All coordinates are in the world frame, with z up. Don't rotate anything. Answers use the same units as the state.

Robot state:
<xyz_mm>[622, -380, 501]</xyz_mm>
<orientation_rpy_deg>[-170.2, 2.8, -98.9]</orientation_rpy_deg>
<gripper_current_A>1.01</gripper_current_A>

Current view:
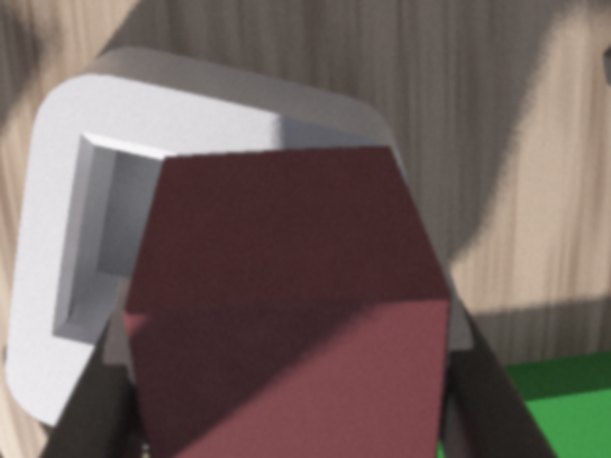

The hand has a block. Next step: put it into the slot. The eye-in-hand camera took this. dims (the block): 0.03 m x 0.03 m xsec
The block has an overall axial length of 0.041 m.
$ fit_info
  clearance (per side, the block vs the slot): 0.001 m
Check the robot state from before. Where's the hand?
[622, -380, 501]

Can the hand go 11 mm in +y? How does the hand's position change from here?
[0, 11, 0]

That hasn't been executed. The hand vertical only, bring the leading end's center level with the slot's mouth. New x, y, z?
[622, -380, 489]
